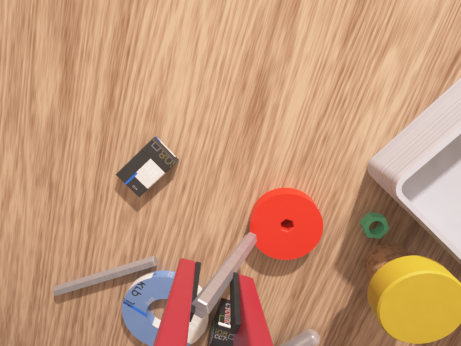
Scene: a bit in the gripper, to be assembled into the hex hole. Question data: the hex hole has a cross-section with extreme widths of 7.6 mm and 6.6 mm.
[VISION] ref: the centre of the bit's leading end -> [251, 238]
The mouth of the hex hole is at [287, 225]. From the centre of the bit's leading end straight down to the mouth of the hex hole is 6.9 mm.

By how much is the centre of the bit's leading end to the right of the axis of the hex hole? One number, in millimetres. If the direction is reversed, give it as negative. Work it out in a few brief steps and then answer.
Tip at [251, 238], hex hole at [287, 225]
Gap along the axis ≈ 6.9 mm
Pushed straight in, it lands at [251, 232]
Its miss has a component of 36.7 px left
Scale that way ≈ 1.77 px/mm
Offset = 36.7 / 1.77 = 20.7 mm
Final answer: -20.7
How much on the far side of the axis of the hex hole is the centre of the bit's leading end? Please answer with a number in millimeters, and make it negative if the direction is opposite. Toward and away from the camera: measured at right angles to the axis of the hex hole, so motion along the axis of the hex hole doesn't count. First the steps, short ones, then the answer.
Tip at [251, 238], hex hole at [287, 225]
Gap along the axis ≈ 6.9 mm
Pushed straight in, it lands at [251, 232]
Its miss has a component of 1.9 px to the far side
Scale that way ≈ 1.6 px/mm
Offset = 1.9 / 1.6 = 1.2 mm
Final answer: 1.2
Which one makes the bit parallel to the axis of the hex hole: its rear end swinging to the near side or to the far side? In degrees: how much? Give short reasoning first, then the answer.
Tip at [251, 238]
50 mm back along its center line: [221, 279]
If it were straight, that would be at [253, 298]
The difference has a component of 18.9 px to the near side
At about 2.14 px/mm, that's 18.9 / 2.14 = 8.8 mm
Its rear end leans asin(8.8 / 50) = 10° that way, so its tip points to the far side
Final answer: 10 deg to the far side
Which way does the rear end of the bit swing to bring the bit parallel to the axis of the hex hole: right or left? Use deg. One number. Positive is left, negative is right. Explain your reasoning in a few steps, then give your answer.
Tip at [251, 238]
50 mm back along its center line: [221, 279]
If it were straight, that would be at [253, 298]
The difference has a component of 28.8 px left
At about 2.46 px/mm, that's 28.8 / 2.46 = 11.7 mm
Its rear end leans asin(11.7 / 50) = 14° that way, so its tip points right
Final answer: -14
